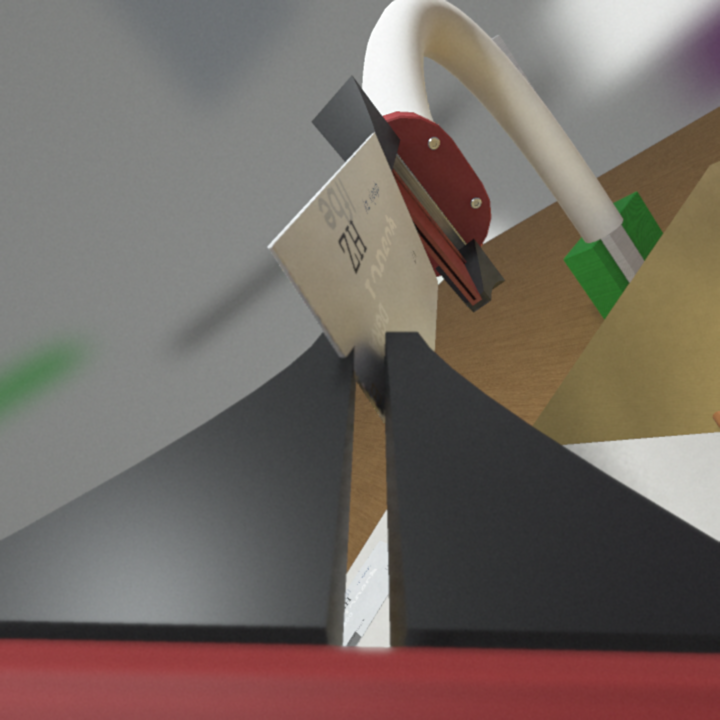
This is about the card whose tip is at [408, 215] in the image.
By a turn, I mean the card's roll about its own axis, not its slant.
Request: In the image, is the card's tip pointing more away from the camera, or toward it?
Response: Away

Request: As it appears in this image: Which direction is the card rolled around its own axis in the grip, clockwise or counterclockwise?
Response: Counterclockwise
